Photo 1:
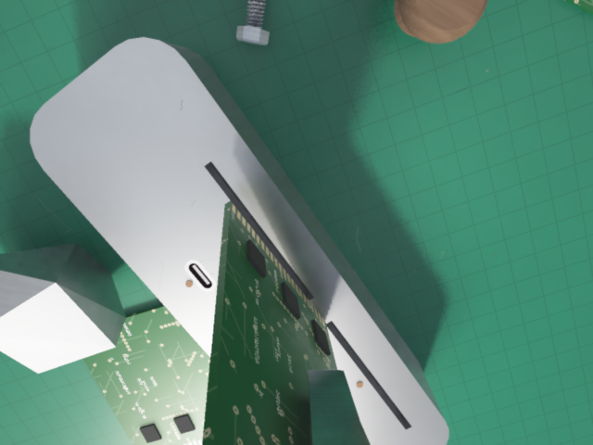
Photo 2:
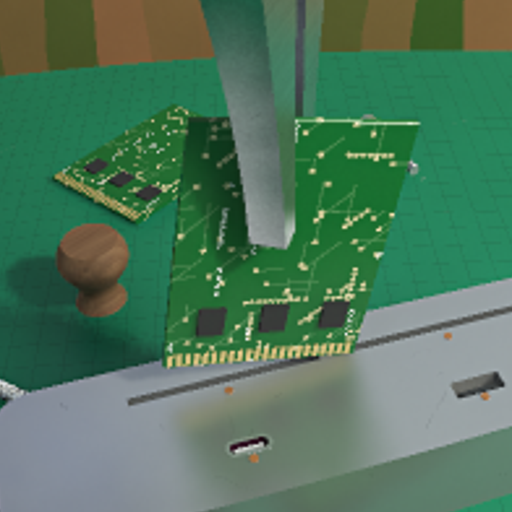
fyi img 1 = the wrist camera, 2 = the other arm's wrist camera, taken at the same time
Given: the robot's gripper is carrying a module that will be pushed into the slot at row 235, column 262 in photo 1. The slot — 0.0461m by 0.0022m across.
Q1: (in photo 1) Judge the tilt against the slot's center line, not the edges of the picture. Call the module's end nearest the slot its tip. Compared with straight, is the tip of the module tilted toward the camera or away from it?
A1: The tip is tilted 8° toward the camera.
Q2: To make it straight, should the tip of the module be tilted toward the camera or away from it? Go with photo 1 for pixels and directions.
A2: The tip should be tilted 8° away from the camera.
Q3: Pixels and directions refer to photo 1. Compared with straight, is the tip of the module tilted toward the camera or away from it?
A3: The tip is tilted 8° toward the camera.
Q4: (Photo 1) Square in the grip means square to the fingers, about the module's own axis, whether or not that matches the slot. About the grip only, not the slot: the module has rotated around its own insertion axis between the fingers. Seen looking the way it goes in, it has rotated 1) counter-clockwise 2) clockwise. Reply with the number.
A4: 1
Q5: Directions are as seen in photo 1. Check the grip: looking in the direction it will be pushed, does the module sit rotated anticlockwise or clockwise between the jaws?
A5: It sits rotated anticlockwise between the jaws.
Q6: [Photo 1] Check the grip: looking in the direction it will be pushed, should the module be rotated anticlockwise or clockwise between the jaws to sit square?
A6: It should be rotated clockwise between the jaws.
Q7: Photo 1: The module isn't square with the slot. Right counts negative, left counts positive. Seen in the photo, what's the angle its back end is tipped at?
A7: -6°
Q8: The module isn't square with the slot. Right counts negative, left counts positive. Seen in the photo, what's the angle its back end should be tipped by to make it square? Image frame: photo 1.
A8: 6°
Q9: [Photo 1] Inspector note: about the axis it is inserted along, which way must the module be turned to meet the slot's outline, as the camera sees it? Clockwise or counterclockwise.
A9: counterclockwise
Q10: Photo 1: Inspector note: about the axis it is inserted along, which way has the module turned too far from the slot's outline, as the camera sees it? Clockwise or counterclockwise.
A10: clockwise
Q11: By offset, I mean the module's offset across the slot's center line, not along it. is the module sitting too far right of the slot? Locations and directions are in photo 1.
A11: yes
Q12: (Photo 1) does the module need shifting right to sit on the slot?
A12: no
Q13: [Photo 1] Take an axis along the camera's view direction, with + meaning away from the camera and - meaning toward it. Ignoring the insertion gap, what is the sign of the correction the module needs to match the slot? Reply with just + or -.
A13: -
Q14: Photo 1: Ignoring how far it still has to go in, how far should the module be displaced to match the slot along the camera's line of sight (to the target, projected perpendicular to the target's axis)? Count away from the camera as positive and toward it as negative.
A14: -6.7 mm
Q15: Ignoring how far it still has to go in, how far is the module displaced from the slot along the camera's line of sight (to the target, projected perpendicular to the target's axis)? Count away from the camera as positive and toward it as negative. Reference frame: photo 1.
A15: +6.7 mm
